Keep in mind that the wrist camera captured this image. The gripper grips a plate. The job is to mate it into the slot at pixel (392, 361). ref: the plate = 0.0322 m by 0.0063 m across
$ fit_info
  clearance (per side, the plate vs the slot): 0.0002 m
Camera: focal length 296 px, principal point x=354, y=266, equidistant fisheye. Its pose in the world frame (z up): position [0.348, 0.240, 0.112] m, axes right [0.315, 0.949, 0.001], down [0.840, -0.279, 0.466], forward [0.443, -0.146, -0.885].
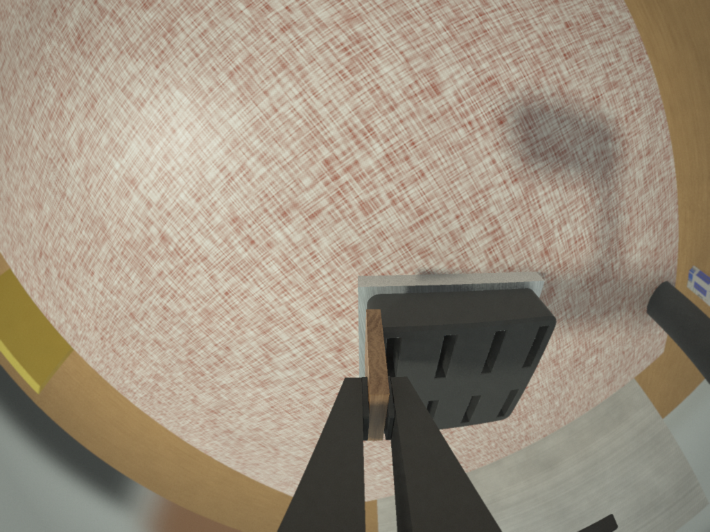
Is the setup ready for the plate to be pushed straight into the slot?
No. Shift the plate 0.0085 m to the right and 0.0197 m further from the camera. Then push it straight in.
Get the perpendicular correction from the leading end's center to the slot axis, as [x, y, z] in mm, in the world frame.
[20.9, 4.7, 0.0]
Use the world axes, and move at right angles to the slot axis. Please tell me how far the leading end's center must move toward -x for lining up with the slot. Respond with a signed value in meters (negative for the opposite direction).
-0.0209
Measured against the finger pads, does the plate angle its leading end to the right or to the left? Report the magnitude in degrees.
0°
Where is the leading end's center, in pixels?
x=372, y=336
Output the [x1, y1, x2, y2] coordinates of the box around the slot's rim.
[384, 338, 400, 381]
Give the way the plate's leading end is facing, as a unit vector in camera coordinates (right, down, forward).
[0.00, -0.47, 0.88]
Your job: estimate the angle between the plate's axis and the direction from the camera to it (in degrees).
42
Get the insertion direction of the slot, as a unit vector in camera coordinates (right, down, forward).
[0.00, -0.47, 0.88]
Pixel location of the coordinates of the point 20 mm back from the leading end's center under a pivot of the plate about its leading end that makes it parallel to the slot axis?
x=374, y=366
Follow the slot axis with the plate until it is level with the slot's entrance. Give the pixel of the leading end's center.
x=372, y=335
